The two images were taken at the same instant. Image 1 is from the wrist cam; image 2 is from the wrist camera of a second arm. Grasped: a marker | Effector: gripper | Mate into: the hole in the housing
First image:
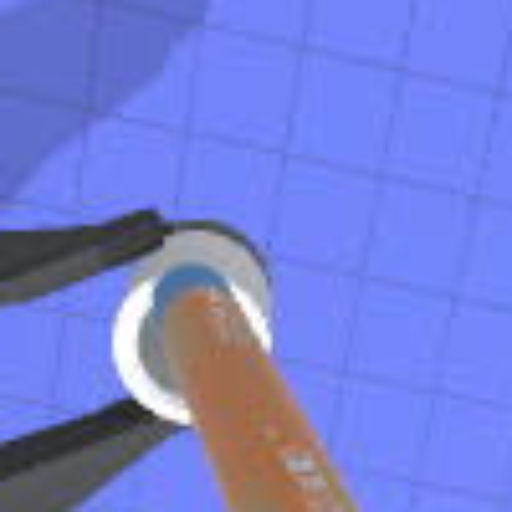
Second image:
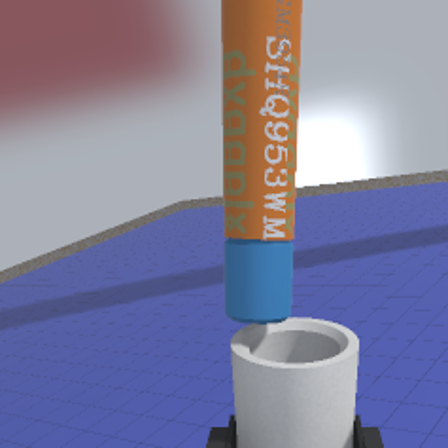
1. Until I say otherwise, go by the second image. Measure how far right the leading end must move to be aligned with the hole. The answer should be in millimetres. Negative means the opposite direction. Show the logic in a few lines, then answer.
Leading end at (258, 318), hole at (294, 340)
Gap along the axis ≈ 3.0 mm
Pushed straight in, it lands at (258, 333)
Its miss has a component of 36.1 px left
Scale that way ≈ 5.27 px/mm
Offset = 36.1 / 5.27 = 6.9 mm
=> 6.9

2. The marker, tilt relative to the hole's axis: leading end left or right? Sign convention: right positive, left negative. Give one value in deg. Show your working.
Leading end at (258, 318)
30 mm back along its center line: (260, 136)
If it were straight, that would be at (251, 136)
The difference has a component of 8.3 px right
At about 6.13 px/mm, that's 8.3 / 6.13 = 1.4 mm
Its back end leans asin(1.4 / 30) = 3° that way, so its leading end points left
=> -3

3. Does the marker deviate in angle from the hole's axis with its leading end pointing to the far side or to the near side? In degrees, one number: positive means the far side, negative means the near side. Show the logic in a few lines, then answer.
If it were straight, the marker would be seen about 70° from end-on
It's seen about 80° from end-on
Its back end leans 80 - 70 = 10° to the far side, so its leading end points to the near side
=> -10

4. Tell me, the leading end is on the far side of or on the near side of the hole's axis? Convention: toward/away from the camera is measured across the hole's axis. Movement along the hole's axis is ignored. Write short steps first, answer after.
The second image: leading end at (258, 318), hole at (294, 340)
The first image: leading end at (191, 304), hole at (192, 348)
Let g be the gap along the axis, d the offset away from the second image's camera, and s the offset to the right in the second image
s ≈ -6.9 mm
In the second image it looks 4.0 mm out along the axis: 0.92 g + 0.38 d + 0.01 s = 4.0
In the first image it looks -1.2 mm across the axis (right is positive): 0.81 d + 0.59 s = -1.2
Solving: g = 3.0 mm, d = 3.5 mm
=> far side
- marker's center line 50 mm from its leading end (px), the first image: (242, 408)
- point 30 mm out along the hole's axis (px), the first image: (180, 417)
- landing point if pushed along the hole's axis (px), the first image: (192, 298)
